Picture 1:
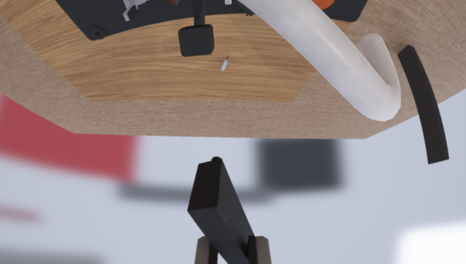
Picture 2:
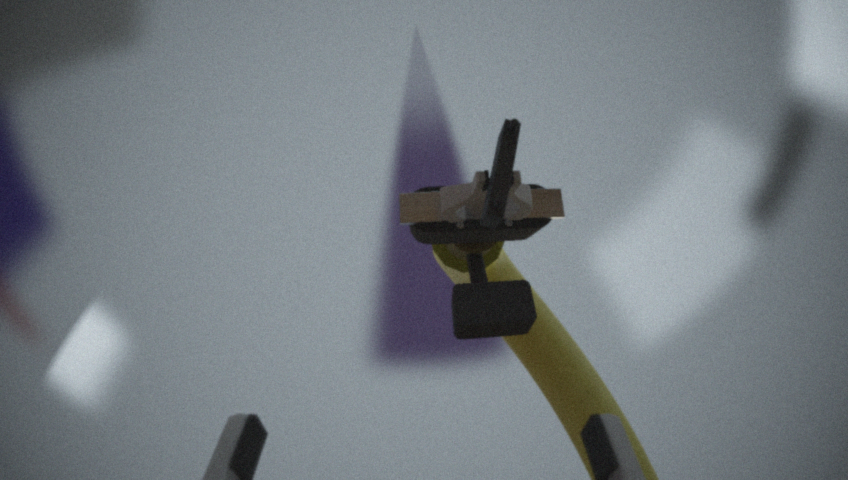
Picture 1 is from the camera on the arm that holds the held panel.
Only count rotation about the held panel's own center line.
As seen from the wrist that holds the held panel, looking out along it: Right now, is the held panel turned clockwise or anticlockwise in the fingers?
Anticlockwise
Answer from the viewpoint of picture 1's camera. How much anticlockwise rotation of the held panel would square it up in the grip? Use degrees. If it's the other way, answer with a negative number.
-17
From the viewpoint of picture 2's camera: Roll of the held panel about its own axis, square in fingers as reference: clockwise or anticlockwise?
Clockwise
